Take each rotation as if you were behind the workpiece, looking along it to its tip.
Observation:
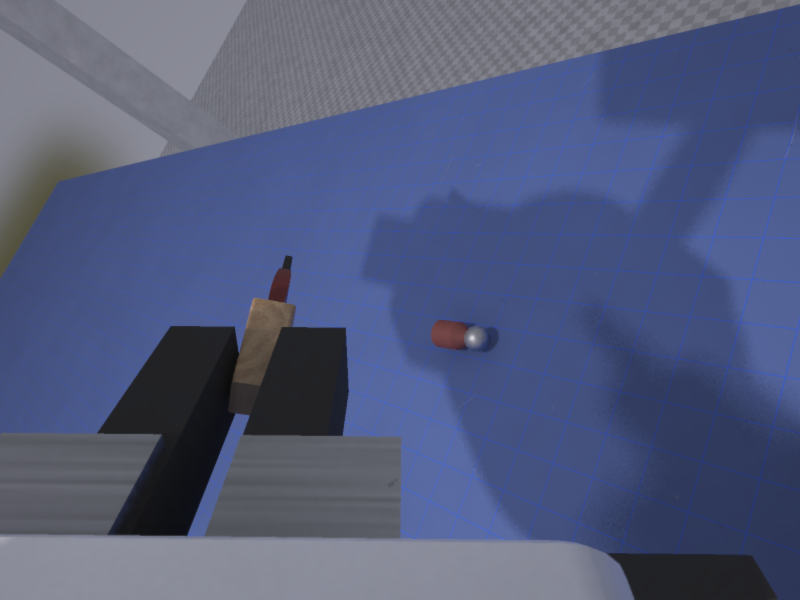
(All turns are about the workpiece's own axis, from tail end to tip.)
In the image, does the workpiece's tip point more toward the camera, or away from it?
Away
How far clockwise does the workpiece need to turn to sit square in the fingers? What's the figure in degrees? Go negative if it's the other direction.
-13
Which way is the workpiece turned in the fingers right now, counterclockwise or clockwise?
Clockwise
